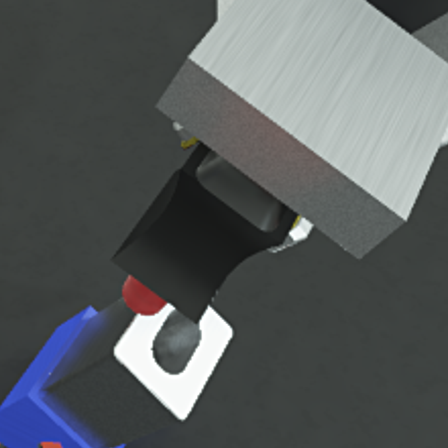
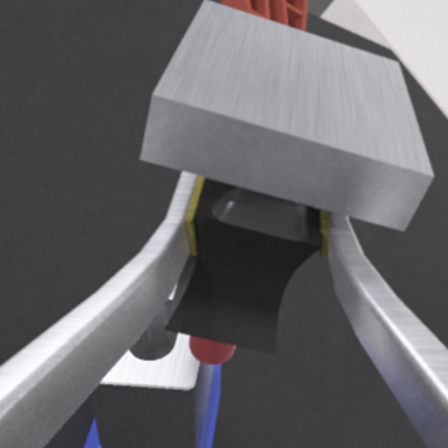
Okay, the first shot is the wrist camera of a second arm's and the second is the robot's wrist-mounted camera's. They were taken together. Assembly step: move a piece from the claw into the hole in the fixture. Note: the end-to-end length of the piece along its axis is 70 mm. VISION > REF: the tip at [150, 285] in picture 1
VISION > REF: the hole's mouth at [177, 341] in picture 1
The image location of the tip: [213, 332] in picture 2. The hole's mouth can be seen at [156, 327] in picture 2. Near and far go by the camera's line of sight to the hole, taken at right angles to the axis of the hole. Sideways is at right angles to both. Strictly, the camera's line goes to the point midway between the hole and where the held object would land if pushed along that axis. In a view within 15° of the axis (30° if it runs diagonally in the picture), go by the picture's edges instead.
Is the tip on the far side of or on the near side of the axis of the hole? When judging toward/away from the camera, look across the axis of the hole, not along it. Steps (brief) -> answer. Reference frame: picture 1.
Picture 1: tip at [150, 285], hole at [177, 341]
Picture 2: tip at [213, 332], hole at [156, 327]
Let g be the gap along the axis, d the offset away from picture 1's camera, and s the offset downward in picture 1
s ≈ -14.7 mm
In picture 1 it looks 0.5 mm out along the axis: 0.71 g + 0.7 d + 0.03 s = 0.5
In picture 2 it looks -2.9 mm out along the axis: 0.66 g - 0.6 d + 0.45 s = -2.9
Solving: g = 3.6 mm, d = -2.3 mm
Answer: near side

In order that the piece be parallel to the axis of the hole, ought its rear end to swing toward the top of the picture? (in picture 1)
no

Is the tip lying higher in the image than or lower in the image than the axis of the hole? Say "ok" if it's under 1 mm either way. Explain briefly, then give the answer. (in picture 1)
Tip at [150, 285], hole at [177, 341]
Gap along the axis ≈ 3.6 mm
Pushed straight in, it lands at [140, 291]
Its miss has a component of 61.1 px toward the top of the picture
Scale that way ≈ 4.15 px/mm
Offset = 61.1 / 4.15 = 14.7 mm
Answer: higher

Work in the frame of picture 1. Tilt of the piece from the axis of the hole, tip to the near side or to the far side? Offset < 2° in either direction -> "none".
far side

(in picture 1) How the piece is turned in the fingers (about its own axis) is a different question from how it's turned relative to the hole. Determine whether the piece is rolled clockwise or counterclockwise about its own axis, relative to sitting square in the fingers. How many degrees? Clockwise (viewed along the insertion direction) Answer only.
0°
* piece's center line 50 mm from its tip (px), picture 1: [271, 147]
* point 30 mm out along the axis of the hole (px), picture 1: [267, 294]
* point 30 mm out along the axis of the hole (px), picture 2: [150, 235]
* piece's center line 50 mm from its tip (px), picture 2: [270, 167]
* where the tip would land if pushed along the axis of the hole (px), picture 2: [213, 342]

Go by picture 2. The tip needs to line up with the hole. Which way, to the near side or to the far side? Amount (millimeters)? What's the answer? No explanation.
far side, 6.0 mm
